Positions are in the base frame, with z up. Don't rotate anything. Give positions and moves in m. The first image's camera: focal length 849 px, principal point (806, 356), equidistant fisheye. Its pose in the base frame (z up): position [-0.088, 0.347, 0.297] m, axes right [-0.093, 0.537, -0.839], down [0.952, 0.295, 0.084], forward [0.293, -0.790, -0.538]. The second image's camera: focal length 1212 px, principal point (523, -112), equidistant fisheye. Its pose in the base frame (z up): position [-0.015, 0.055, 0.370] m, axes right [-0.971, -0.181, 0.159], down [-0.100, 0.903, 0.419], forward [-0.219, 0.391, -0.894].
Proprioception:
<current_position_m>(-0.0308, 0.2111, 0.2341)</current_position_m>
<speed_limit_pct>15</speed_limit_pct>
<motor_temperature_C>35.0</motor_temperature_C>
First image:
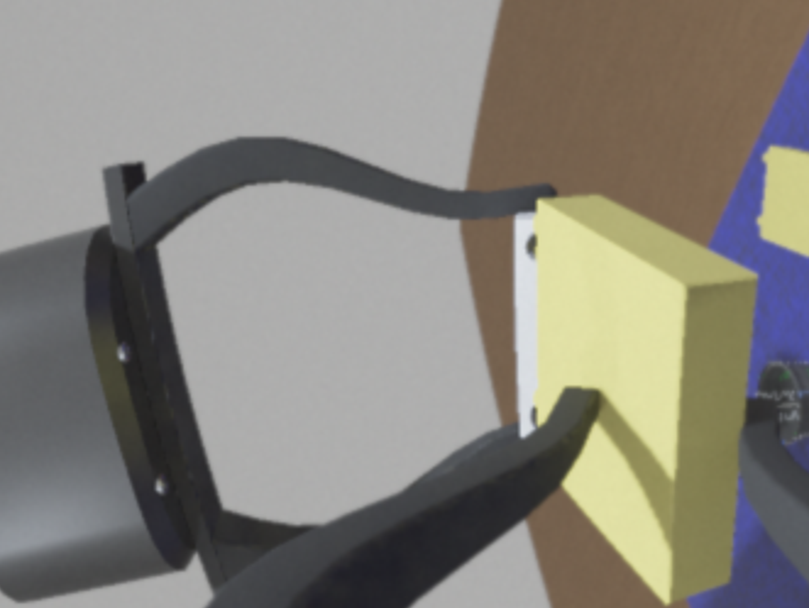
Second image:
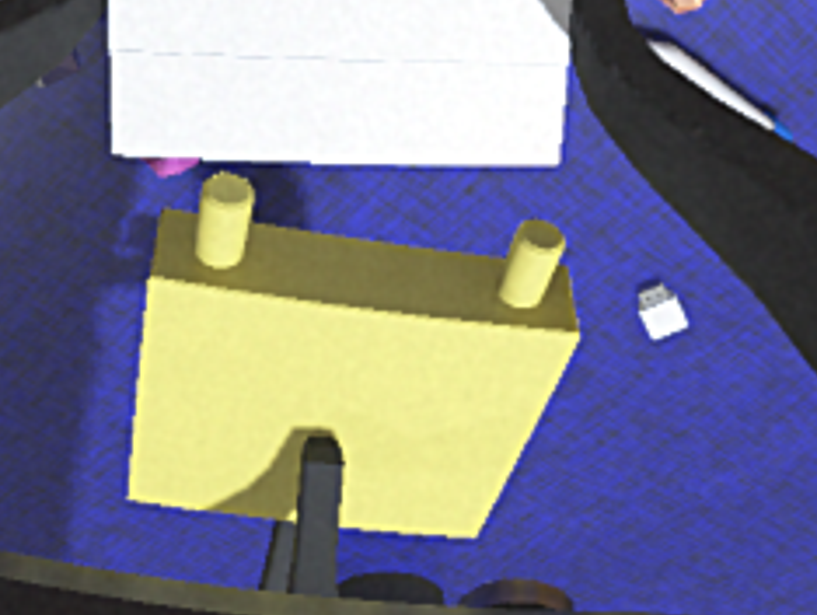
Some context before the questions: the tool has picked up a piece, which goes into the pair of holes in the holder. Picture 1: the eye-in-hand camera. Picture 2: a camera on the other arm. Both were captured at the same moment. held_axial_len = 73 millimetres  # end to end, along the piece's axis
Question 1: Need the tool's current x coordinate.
-0.0308 m

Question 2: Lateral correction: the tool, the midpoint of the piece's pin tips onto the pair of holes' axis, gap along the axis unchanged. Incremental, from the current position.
(0.0073, 0.0005, -0.0001)
